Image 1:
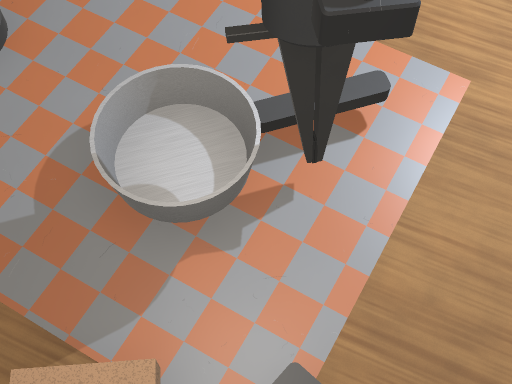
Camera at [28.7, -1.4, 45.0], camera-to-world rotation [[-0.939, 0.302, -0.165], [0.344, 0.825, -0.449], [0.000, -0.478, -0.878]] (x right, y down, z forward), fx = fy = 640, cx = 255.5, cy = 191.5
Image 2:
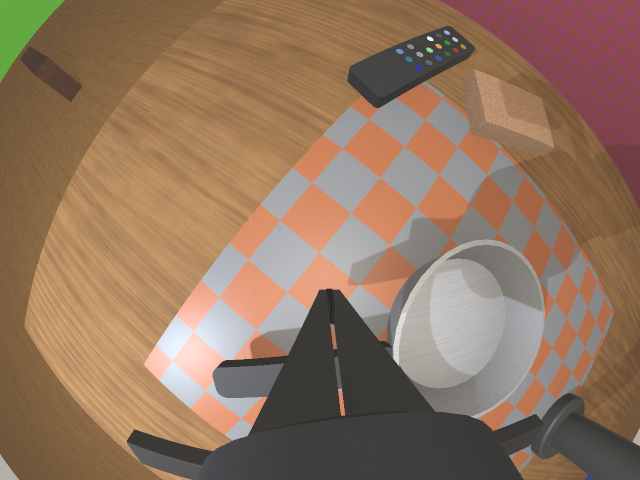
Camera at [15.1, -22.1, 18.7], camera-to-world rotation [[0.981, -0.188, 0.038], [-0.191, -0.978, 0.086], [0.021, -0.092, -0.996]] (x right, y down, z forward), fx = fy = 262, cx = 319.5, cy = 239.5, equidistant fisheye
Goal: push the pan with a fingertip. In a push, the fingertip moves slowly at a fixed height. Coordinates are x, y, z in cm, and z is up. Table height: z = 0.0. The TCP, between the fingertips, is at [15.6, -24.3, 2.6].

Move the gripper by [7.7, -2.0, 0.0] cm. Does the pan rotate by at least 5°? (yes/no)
yes

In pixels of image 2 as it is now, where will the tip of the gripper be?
[446, 299]

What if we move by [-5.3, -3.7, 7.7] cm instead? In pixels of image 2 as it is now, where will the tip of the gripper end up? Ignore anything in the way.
[223, 432]
